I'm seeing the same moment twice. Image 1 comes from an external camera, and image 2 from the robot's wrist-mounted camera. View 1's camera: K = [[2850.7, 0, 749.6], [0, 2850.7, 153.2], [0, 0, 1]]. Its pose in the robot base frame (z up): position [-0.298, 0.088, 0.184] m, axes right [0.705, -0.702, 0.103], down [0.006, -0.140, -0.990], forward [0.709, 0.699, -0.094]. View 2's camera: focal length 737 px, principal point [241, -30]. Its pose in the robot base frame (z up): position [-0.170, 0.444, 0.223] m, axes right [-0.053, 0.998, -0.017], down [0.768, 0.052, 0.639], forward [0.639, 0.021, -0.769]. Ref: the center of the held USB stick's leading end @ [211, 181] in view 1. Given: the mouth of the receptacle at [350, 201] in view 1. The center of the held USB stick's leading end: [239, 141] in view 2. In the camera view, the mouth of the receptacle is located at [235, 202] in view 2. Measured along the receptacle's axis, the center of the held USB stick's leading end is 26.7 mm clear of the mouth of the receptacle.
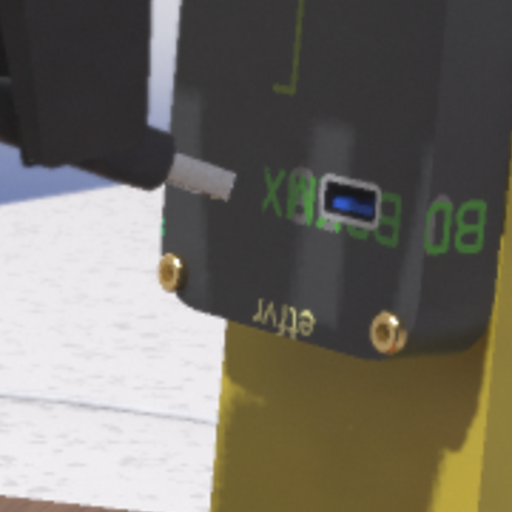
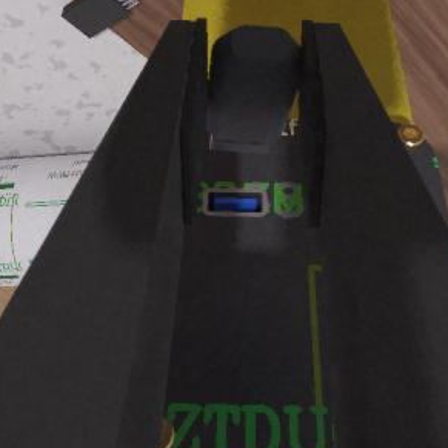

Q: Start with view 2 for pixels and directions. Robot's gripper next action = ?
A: Tilt the held USB stick's tail end 4° to the left and 16° further from the camera, pivoting on its tip. Move the held USB stick 1.0 mm to the left and 3.3 mm further from the camera. Then push it straight in.
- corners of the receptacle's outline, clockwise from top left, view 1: [326, 179], [377, 191], [374, 223], [323, 211]
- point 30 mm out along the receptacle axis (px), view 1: [196, 204]
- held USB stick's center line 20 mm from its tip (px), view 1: [102, 143]
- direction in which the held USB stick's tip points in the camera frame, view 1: [0.67, 0.29, 0.68]
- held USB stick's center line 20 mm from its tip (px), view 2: [248, 101]
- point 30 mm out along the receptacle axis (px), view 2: [234, 118]
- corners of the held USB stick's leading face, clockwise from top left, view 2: [210, 129], [269, 132], [268, 154], [209, 150]
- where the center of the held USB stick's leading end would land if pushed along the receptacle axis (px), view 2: [239, 214]
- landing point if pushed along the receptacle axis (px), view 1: [347, 180]

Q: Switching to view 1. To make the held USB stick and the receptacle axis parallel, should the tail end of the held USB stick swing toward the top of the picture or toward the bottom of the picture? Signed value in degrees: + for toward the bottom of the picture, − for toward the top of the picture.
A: +17
